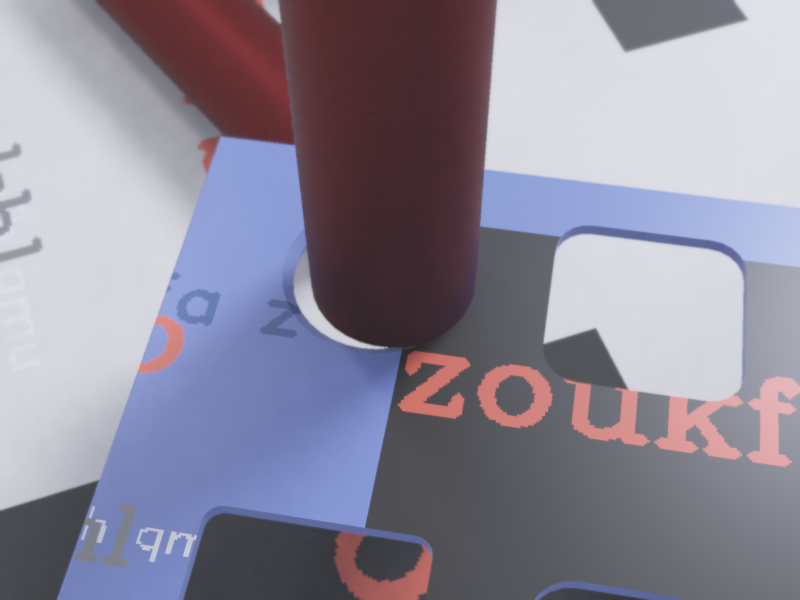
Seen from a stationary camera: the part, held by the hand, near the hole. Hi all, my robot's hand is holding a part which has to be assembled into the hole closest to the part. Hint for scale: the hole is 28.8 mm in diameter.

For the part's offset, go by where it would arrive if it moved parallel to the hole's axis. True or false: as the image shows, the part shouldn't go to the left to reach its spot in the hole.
False

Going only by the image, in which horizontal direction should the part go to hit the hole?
Leftward

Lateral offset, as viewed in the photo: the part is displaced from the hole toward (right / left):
Right

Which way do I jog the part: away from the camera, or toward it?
away
